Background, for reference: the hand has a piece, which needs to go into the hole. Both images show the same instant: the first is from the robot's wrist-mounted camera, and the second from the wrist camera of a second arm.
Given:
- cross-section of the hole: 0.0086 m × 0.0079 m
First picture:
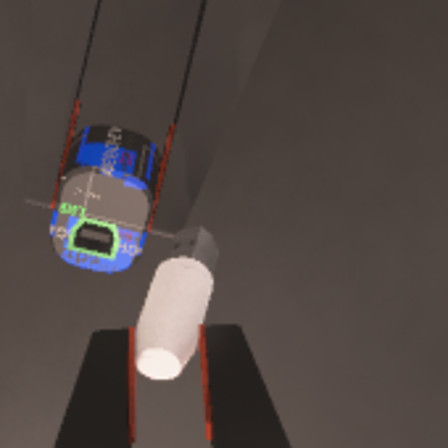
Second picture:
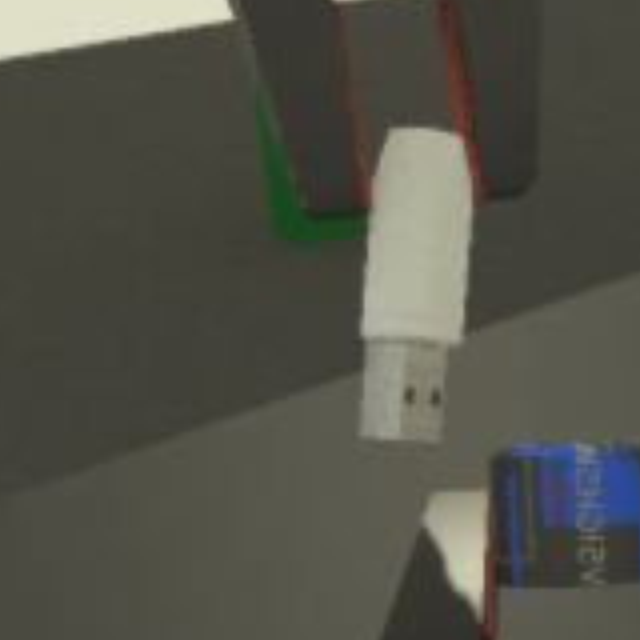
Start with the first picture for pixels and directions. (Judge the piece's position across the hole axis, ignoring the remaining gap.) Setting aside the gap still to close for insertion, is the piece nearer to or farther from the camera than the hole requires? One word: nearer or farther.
nearer
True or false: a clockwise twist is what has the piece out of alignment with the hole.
False
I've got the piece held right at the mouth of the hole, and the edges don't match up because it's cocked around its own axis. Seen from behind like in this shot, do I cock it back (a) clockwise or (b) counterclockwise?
a
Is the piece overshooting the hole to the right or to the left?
right
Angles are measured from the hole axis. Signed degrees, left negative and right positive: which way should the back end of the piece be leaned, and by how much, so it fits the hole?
+7°
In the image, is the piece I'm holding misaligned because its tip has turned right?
Yes
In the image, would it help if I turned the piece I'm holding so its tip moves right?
No
